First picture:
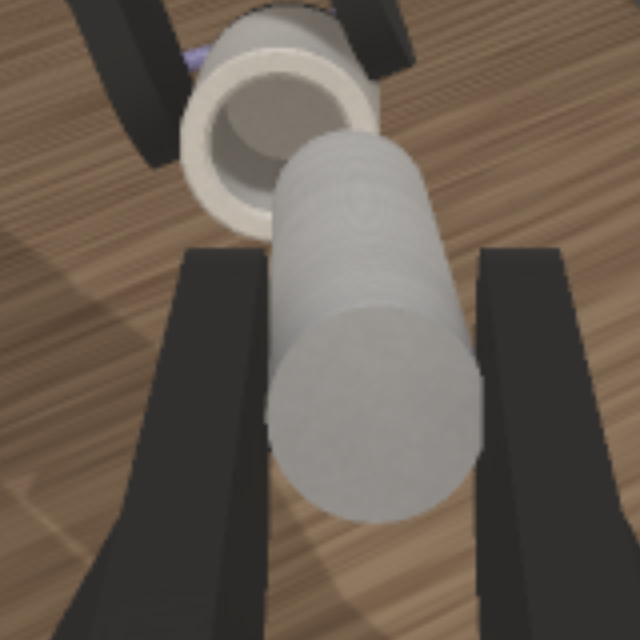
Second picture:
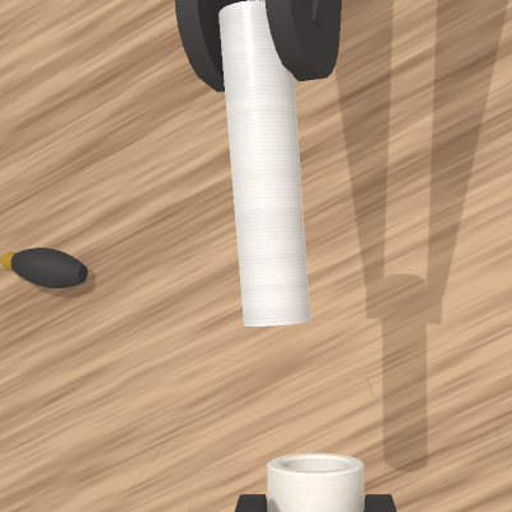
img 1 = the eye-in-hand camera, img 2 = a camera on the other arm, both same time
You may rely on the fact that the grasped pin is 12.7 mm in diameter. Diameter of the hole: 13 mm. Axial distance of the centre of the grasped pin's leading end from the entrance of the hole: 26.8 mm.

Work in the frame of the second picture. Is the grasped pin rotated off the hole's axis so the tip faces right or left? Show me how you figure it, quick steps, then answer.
Tip at (277, 323)
50 mm back along its center line: (256, 45)
If it were straight, that would be at (275, 48)
The difference has a component of 18.0 px left
At about 5.53 px/mm, that's 18.0 / 5.53 = 3.3 mm
Its tail end leans asin(3.3 / 50) = 4° that way, so its tip points right
Answer: Right
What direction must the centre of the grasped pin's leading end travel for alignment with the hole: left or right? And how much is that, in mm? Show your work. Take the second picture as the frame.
Tip at (277, 323), hole at (315, 462)
Gap along the axis ≈ 26.8 mm
Pushed straight in, it lands at (278, 461)
Its miss has a component of 37.2 px left
Scale that way ≈ 5.16 px/mm
Offset = 37.2 / 5.16 = 7.2 mm
Answer: Right, 7.2 mm
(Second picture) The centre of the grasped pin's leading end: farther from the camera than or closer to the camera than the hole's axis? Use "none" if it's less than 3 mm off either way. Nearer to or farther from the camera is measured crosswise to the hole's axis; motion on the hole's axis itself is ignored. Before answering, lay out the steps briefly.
The second picture: tip at (277, 323), hole at (315, 462)
The first picture: tip at (350, 206), hole at (278, 146)
Let g be the gap along the axis, d the offset away from the second picture's camera, and s the offset to the right in the second picture
s ≈ -7.2 mm
In the second picture it looks 26.4 mm out along the axis: 0.98 g + 0.22 d + 0.01 s = 26.4
In the first picture it looks 3.7 mm out along the axis: 0.25 g + 0.8 d + 0.55 s = 3.7
Solving: g = 26.7 mm, d = 1.2 mm
Answer: none
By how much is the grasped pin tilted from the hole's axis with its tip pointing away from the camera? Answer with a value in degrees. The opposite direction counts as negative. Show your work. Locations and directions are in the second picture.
If it were straight, the grasped pin would be seen about 89° from end-on
It's seen about 86° from end-on
Its tail end leans 89 - 86 = 3° closer to the camera, so its tip points farther from the camera
Answer: 3
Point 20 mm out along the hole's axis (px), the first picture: (267, 205)
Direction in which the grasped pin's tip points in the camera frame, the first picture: [-0.06, -0.06, 1.00]
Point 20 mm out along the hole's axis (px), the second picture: (315, 359)
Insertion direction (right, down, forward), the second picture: [0.00, 0.99, 0.11]
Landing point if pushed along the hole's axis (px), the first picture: (355, 127)
